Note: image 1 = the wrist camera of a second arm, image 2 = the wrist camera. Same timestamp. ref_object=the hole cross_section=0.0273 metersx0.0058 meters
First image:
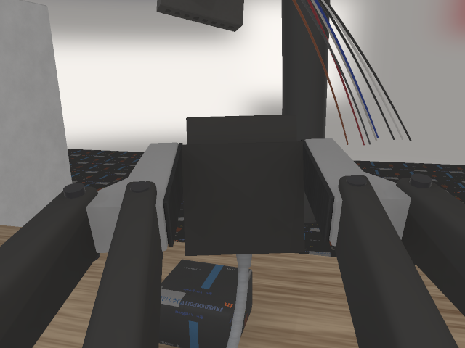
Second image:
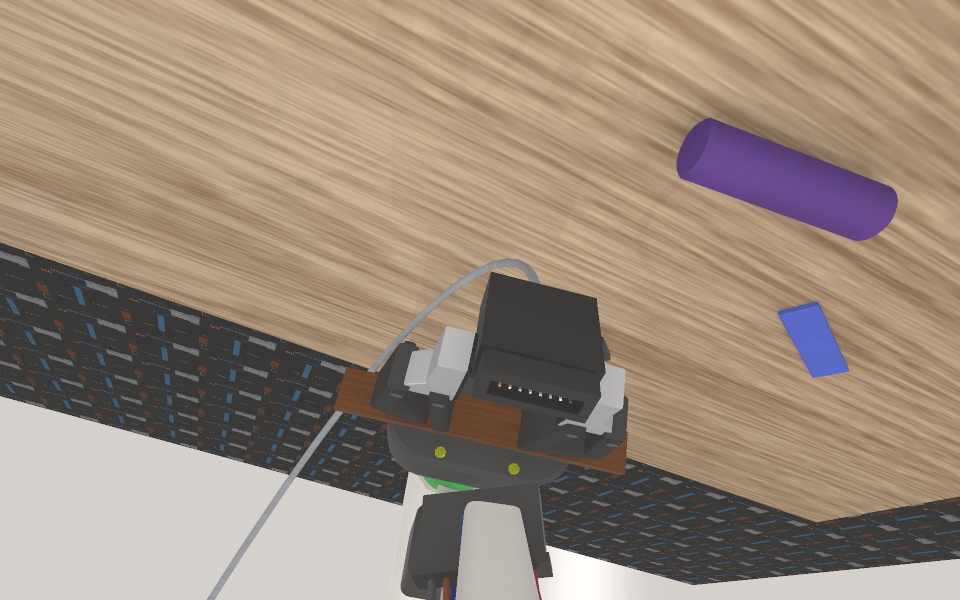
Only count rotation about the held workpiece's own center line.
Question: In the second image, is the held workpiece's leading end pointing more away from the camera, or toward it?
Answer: away
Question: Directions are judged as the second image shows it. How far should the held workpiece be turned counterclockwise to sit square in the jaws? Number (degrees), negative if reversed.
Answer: -24
